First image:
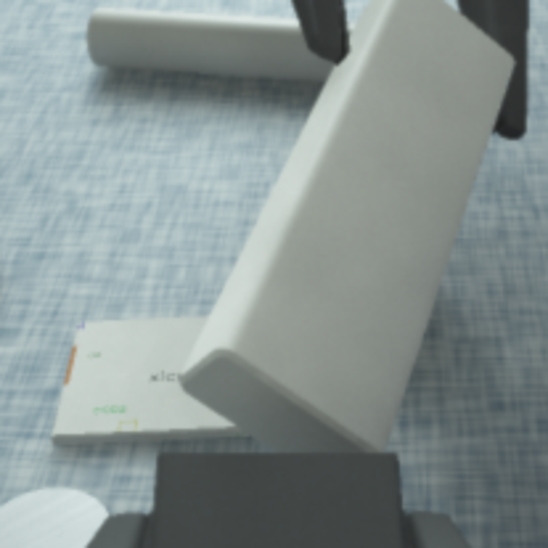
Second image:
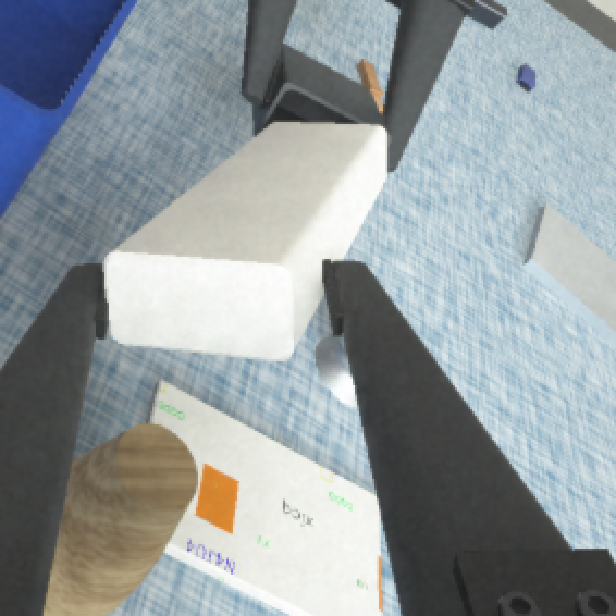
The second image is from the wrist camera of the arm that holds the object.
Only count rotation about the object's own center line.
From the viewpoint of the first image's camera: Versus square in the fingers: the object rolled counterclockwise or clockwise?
Clockwise
